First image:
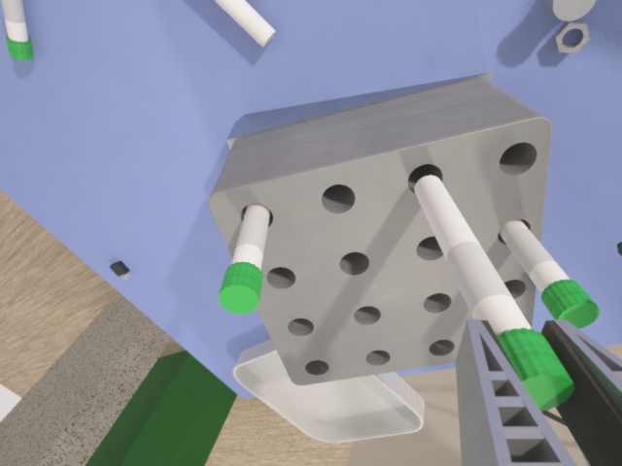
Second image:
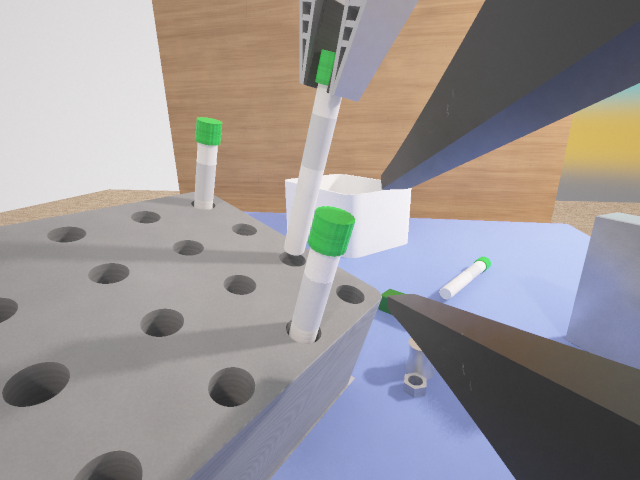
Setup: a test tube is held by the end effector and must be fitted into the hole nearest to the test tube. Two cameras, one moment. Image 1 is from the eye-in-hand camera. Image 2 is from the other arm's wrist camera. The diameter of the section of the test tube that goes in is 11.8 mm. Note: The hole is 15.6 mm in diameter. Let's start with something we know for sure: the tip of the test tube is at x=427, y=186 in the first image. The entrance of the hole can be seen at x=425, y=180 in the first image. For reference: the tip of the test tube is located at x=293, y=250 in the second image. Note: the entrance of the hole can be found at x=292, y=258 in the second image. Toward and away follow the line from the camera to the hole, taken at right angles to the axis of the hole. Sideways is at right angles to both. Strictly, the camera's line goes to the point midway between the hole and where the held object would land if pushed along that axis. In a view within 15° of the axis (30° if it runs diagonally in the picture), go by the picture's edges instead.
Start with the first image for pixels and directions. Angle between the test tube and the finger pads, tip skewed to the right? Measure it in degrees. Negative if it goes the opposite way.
0

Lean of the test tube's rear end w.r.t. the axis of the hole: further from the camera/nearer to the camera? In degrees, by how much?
0°

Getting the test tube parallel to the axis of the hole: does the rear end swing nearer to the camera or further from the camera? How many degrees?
0°
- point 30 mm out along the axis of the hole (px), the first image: x=444, y=215
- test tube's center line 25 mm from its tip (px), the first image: x=443, y=216
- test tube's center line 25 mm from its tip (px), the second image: x=302, y=210
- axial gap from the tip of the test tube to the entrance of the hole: 5.7 mm
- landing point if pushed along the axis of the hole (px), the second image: x=291, y=258
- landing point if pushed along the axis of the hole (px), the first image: x=424, y=180
